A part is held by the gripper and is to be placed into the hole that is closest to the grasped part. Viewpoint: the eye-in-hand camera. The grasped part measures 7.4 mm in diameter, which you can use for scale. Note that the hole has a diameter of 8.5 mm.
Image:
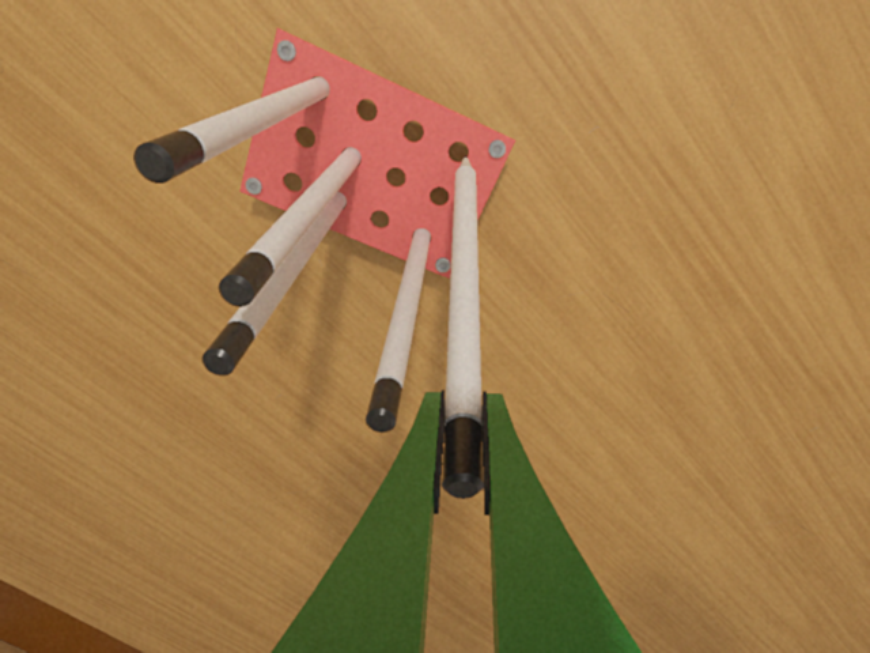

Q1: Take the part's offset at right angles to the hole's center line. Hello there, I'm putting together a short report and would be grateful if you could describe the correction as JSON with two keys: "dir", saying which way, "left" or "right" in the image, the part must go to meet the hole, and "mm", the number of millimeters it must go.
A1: {"dir": "left", "mm": 3.0}

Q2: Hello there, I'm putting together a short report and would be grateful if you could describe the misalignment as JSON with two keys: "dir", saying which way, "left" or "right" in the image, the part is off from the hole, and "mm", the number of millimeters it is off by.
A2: {"dir": "right", "mm": 3.0}

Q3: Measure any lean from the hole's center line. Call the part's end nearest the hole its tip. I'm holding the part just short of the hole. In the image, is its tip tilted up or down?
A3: Up
